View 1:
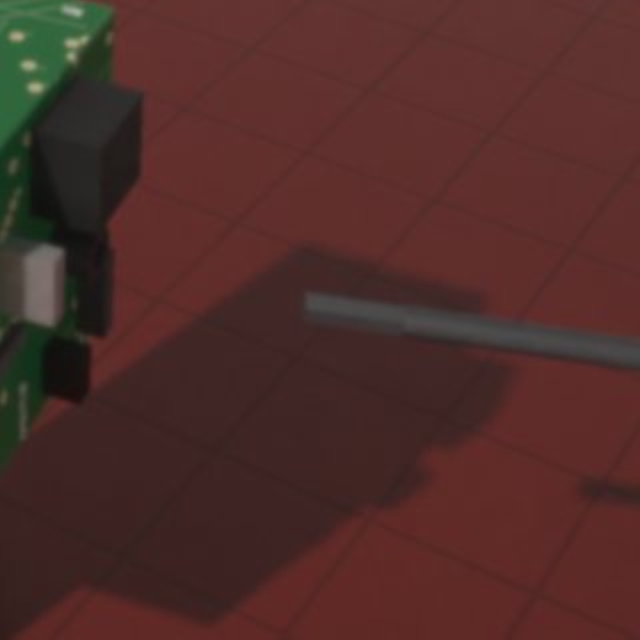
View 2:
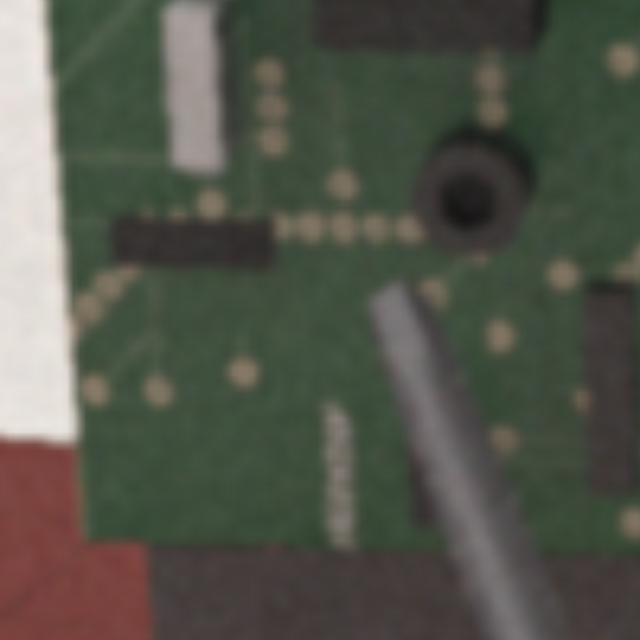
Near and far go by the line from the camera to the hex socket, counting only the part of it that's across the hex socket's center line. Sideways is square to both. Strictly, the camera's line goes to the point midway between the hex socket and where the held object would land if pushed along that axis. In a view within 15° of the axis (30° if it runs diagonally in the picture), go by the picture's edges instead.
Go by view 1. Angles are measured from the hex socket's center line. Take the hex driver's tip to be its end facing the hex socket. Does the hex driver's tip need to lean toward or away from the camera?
It needs to lean away from the camera.
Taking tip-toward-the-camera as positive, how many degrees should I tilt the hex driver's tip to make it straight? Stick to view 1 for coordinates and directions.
-15 degrees
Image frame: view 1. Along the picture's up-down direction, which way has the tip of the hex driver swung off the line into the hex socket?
Downward
